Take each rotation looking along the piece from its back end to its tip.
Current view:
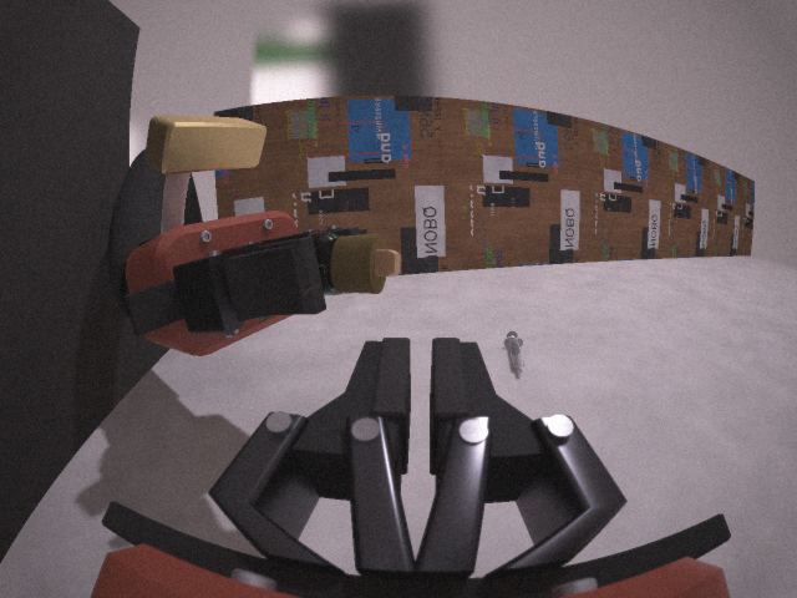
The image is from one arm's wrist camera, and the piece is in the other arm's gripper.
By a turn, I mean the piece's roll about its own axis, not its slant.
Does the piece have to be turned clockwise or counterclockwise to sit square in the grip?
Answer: Clockwise
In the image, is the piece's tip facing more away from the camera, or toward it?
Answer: Toward
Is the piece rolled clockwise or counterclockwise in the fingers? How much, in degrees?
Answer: Counterclockwise, 17°
